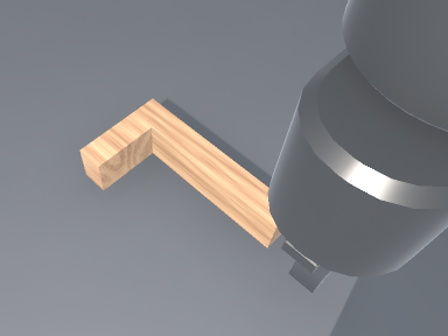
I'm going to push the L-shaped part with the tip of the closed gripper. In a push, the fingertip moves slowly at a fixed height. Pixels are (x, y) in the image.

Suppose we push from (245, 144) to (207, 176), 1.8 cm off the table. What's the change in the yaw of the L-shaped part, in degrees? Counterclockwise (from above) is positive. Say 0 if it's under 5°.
-21
